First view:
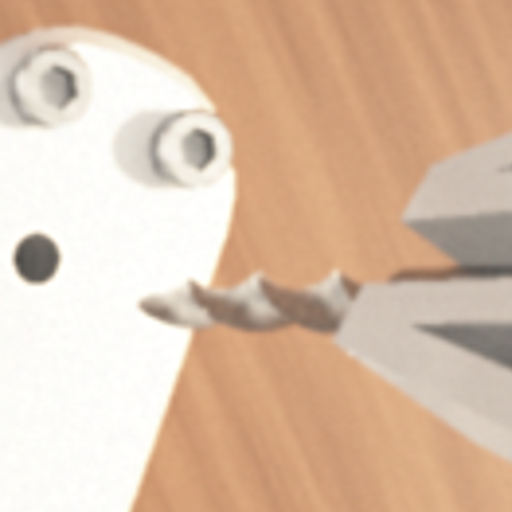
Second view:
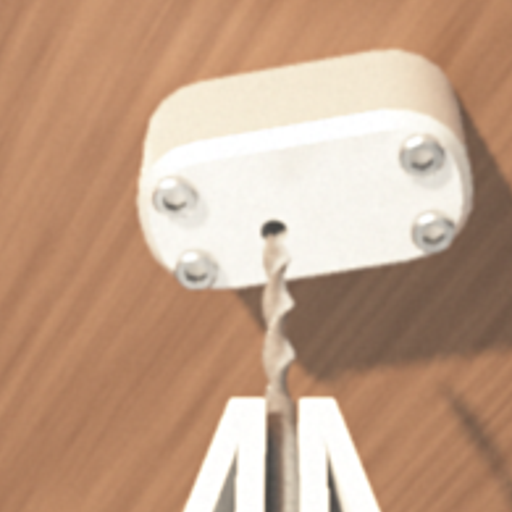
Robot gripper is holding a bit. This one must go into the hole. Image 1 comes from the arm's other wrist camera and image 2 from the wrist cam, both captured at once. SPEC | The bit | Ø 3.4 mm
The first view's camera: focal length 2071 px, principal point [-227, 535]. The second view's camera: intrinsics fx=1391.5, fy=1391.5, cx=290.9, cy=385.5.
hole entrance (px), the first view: [37, 258]
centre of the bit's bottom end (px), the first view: [160, 302]
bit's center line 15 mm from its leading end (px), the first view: [279, 302]
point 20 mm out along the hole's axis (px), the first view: [178, 249]
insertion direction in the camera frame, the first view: [-0.28, -0.10, 0.95]
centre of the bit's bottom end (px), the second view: [277, 245]
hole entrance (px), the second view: [274, 231]
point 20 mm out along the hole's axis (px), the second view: [273, 333]
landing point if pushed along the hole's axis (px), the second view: [277, 197]
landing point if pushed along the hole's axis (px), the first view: [91, 303]
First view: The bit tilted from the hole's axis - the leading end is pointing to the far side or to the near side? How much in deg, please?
1° to the far side
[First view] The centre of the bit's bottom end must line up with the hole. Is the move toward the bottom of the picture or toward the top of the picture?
up
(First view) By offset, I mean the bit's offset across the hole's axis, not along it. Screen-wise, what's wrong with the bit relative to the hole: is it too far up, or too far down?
It's too far down on the screen.
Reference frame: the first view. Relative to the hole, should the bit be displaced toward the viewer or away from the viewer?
Toward the viewer
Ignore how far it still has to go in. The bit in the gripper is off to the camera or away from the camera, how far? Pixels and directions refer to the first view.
Away from the camera, 4 mm.
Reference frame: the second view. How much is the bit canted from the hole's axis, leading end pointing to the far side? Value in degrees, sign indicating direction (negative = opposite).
-1
